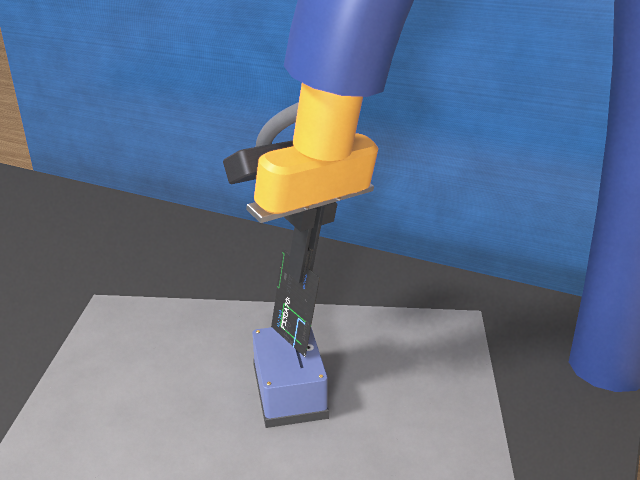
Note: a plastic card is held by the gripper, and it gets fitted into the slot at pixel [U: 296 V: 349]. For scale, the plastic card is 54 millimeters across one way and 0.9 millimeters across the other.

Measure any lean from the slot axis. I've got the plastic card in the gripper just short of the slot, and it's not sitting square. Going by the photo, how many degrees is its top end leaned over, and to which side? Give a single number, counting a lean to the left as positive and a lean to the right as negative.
-9°

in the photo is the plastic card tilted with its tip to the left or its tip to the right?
left

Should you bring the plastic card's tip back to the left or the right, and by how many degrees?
The right, 9°

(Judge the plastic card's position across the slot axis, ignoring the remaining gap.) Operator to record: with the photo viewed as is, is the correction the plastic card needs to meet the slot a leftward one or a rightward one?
Rightward

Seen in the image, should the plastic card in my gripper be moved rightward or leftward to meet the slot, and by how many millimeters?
Rightward, 8.2 mm

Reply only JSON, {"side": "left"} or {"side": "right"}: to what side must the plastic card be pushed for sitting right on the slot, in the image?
{"side": "right"}

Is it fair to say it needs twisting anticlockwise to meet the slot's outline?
No

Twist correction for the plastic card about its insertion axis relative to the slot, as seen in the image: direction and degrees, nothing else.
clockwise 27°

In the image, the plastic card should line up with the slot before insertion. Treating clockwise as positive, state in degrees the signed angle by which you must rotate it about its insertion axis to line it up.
+27°

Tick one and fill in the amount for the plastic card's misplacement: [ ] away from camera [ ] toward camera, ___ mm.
Away from camera, 6.0 mm

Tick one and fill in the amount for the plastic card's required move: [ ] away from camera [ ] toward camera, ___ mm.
Toward camera, 6.0 mm

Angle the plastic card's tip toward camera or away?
away
